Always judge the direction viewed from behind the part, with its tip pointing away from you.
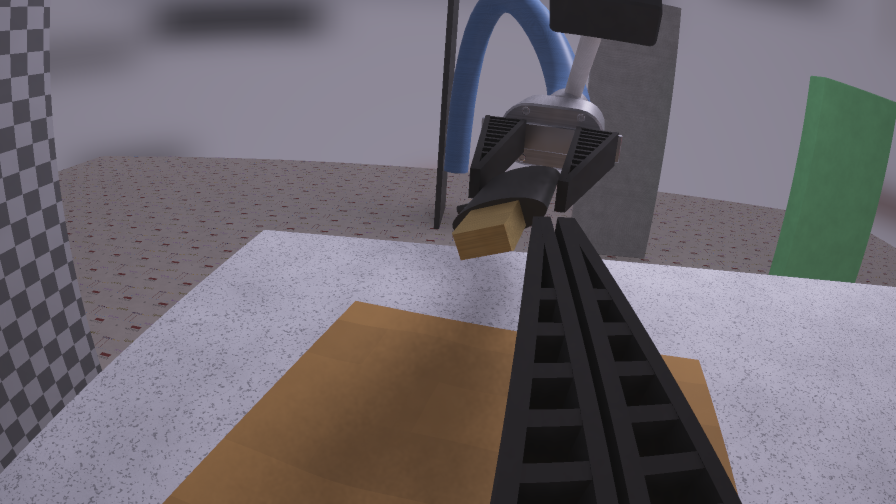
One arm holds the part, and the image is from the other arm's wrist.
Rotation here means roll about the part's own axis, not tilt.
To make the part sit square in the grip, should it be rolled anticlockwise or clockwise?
Anticlockwise

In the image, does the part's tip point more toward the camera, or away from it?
Toward

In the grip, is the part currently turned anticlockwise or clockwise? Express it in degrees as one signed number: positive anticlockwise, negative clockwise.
-21
